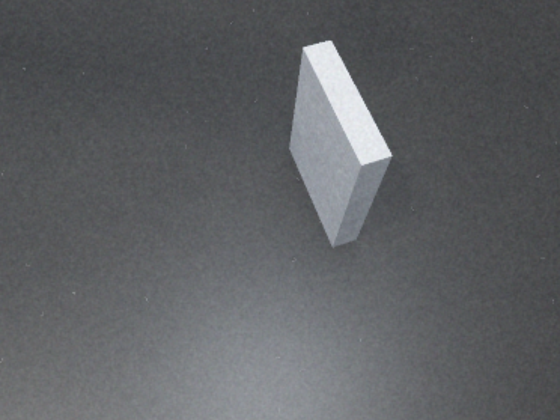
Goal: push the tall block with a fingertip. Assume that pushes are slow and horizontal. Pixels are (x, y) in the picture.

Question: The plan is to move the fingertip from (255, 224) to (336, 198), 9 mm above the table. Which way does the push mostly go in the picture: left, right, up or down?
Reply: right

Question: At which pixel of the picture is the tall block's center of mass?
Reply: (331, 151)

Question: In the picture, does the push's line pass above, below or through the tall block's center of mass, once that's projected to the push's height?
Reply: Below it

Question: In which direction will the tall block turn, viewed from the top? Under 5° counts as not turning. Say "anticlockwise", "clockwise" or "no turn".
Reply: anticlockwise
